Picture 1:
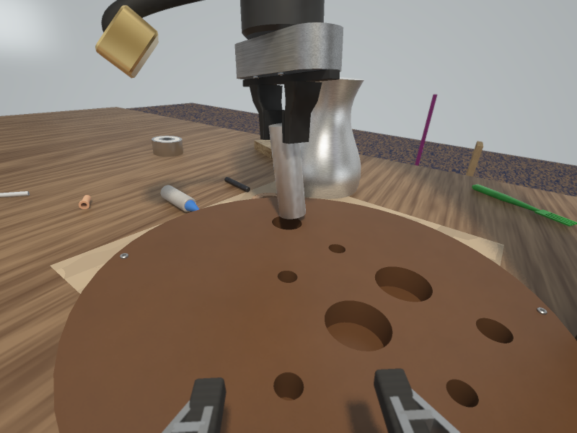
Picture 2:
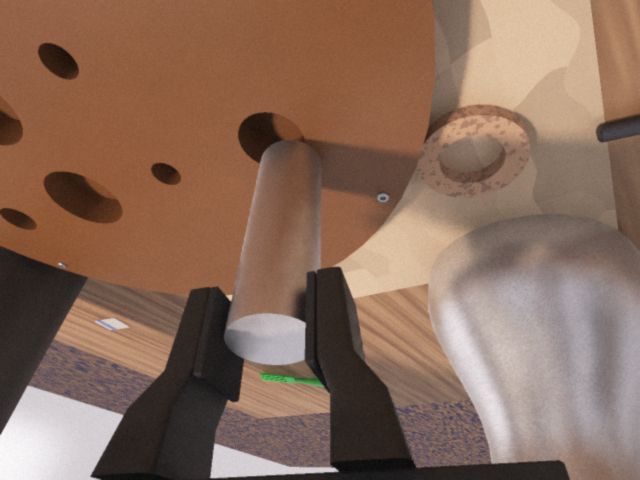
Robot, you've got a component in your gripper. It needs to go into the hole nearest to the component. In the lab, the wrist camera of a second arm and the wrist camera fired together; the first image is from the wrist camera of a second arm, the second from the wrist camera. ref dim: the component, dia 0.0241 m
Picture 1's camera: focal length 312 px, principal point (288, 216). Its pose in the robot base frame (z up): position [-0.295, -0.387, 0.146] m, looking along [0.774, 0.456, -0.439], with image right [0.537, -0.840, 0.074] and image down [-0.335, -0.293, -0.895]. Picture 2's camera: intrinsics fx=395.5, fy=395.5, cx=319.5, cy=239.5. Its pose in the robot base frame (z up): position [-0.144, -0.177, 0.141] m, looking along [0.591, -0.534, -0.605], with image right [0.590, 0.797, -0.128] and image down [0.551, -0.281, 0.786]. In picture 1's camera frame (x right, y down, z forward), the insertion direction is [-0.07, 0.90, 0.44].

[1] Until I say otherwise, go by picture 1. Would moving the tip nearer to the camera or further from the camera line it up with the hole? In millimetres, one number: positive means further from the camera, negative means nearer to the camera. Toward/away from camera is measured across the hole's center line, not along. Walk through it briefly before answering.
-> Picture 1: tip at (292, 213), hole at (286, 222)
Picture 2: tip at (291, 167), hole at (271, 141)
Let g be the gap along the axis, d the offset away from picture 1's camera, and s the offset to the right in picture 1
s ≈ 4.4 mm
In picture 1 it looks 8.5 mm out along the axis: 0.89 g + 0.46 d = 8.5
In picture 2 it looks 10.1 mm across the axis (right is positive): 1.0 d - 0.07 s = 10.1
Solving: g = 4.2 mm, d = 10.4 mm
So: -10.4
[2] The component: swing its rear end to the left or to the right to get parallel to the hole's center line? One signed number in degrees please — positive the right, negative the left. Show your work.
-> Tip at (292, 213)
50 mm back along its center line: (286, 158)
If it were straight, that would be at (297, 159)
The difference has a component of 10.5 px to the left
At about 1.19 px/mm, that's 10.5 / 1.19 = 8.8 mm
Its rear end leans asin(8.8 / 50) = 10° that way, so its tip points to the right
So: 10
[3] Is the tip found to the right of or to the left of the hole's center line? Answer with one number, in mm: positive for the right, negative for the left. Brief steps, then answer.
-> Tip at (292, 213), hole at (286, 222)
Gap along the axis ≈ 4.2 mm
Pushed straight in, it lands at (292, 217)
Its miss has a component of 5.0 px to the right
Scale that way ≈ 1.12 px/mm
Offset = 5.0 / 1.12 = 4.5 mm
So: 4.5
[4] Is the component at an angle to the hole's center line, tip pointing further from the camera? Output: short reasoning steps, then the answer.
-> If it were straight, the component would be seen about 65° from end-on
It's seen about 68° from end-on
Its rear end leans 68 - 65 = 3° further from the camera, so its tip points nearer to the camera
So: no
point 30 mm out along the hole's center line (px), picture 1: (289, 190)
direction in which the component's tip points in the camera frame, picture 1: [0.10, 0.92, 0.38]
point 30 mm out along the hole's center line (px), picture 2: (254, 198)
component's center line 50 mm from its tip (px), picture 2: (280, 260)
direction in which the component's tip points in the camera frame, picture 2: [0.01, -0.70, 0.72]
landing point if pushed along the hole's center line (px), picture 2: (293, 160)
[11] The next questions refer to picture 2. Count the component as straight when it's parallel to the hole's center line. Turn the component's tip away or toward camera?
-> toward
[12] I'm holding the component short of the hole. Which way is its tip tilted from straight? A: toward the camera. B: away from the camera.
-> B
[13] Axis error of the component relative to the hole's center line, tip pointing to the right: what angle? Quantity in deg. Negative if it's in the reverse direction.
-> -4
